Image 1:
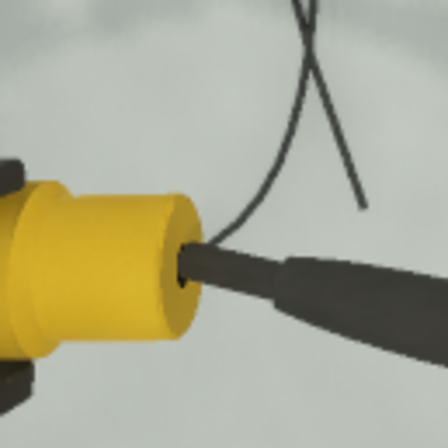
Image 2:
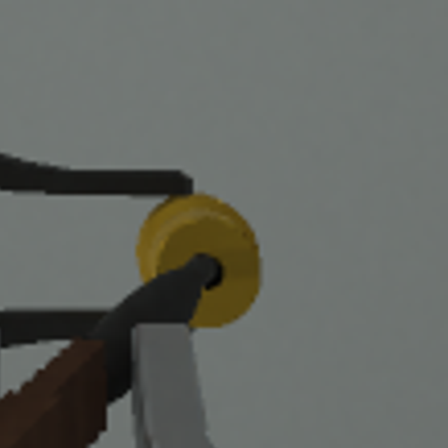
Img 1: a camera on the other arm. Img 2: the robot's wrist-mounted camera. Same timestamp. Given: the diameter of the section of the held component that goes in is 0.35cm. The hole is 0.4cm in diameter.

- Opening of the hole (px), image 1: [183, 265]
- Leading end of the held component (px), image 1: [188, 259]
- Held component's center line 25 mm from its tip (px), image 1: [424, 317]
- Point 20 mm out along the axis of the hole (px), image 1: [389, 263]
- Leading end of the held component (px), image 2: [202, 266]
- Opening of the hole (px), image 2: [207, 272]
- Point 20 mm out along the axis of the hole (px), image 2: [224, 296]
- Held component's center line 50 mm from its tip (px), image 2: [65, 408]
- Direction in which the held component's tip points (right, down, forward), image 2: [0.34, 0.00, 0.94]
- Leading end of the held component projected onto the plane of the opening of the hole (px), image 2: [202, 266]
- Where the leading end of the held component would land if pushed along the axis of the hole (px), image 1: [180, 259]
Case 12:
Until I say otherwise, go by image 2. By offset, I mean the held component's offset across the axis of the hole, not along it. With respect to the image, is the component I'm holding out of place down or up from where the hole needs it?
up
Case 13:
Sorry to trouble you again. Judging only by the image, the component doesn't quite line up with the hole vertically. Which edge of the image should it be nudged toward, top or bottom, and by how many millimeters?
Bottom, 0.8 mm
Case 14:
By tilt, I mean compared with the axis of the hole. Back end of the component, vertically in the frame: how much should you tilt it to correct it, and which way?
7°, up
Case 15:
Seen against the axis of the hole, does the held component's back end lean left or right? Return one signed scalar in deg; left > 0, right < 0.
18
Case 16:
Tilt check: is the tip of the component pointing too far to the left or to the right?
right
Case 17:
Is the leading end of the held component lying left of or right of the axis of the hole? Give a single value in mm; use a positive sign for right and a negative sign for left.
-0.7
